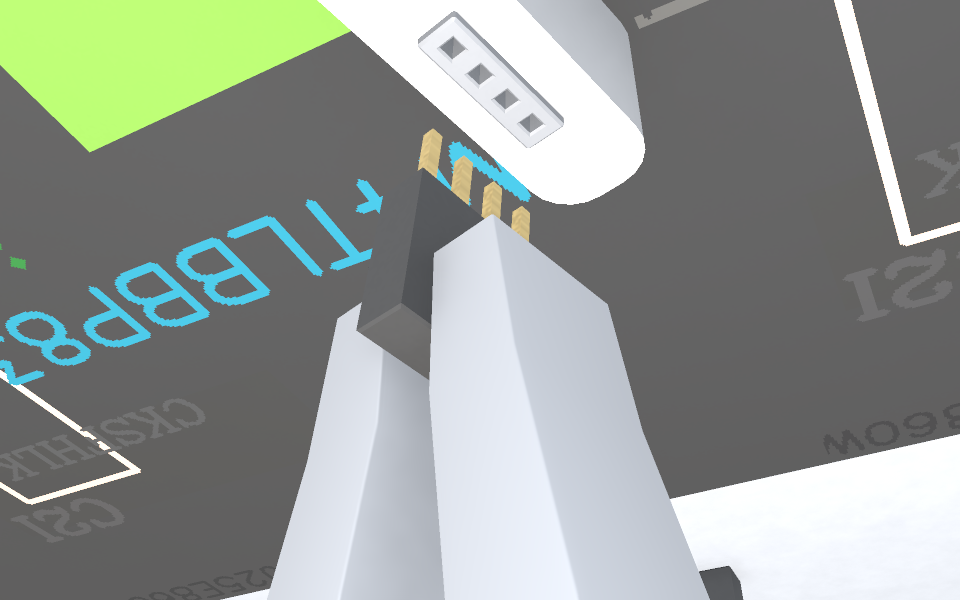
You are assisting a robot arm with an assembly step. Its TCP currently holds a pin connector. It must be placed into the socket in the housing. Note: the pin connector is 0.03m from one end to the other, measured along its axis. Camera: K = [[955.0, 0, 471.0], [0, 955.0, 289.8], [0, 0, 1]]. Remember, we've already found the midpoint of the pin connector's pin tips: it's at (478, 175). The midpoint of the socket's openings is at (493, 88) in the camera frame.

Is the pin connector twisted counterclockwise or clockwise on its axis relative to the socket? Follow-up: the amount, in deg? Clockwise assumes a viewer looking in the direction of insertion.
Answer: counterclockwise, 1°

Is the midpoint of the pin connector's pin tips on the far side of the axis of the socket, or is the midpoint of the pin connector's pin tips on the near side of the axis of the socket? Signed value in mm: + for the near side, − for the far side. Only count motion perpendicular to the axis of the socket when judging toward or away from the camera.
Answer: -1.3

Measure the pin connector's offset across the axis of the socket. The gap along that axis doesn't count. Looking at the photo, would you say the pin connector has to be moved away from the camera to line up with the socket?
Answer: No

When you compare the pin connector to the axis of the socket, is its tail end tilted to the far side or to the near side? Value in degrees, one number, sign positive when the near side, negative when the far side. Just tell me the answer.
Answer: 0

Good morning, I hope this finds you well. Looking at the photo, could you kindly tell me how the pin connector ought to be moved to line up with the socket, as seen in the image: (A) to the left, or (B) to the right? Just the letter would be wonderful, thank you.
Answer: B

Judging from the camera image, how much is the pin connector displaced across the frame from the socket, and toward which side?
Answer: 1.5 mm toward the left

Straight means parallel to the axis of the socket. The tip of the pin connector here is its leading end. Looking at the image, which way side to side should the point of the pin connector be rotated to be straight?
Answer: Left
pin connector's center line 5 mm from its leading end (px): (475, 203)
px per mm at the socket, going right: 7.8
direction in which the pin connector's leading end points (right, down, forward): [0.07, -0.73, 0.68]
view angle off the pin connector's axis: 40°
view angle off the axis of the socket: 36°
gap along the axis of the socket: 15.5 mm
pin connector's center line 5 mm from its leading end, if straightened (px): (477, 204)
